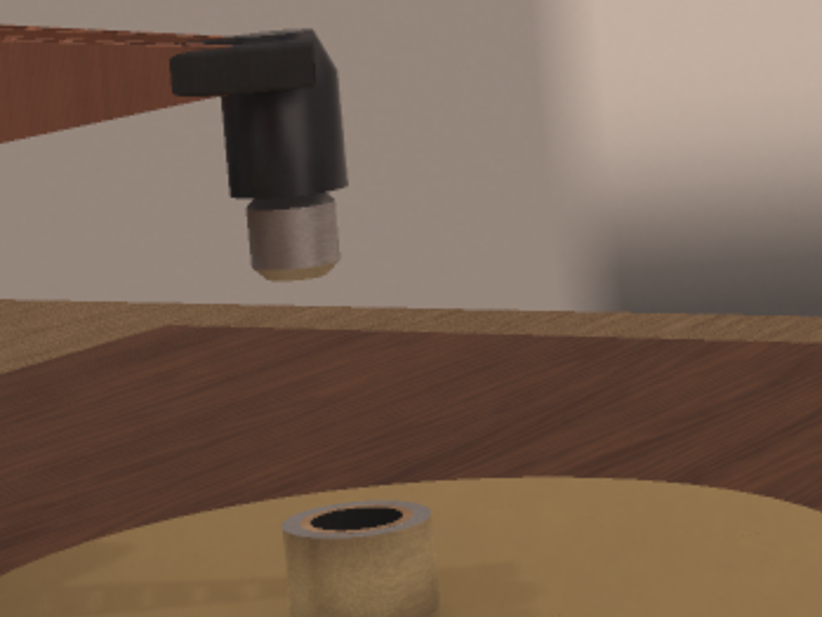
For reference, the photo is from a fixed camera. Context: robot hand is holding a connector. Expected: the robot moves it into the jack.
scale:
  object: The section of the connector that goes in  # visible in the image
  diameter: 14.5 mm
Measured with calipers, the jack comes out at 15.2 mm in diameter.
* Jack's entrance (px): (356, 518)
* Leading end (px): (297, 276)
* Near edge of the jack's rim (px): (357, 529)
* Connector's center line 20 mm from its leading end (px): (285, 153)
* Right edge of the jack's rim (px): (402, 514)
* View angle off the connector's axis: 81.9 degrees
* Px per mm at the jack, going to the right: 6.2
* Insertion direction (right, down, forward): [0.09, 1.00, 0.02]
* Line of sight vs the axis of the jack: 76.7 degrees
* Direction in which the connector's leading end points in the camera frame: [0.09, 1.00, 0.02]
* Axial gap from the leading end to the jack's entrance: 40 mm
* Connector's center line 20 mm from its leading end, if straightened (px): (285, 153)
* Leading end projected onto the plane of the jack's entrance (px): (319, 521)
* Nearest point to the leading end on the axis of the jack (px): (333, 273)

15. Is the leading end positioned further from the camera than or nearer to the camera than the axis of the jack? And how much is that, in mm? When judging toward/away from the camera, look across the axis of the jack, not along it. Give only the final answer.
Further, 1 mm

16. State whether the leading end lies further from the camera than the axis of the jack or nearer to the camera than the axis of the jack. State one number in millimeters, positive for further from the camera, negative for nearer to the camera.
+1
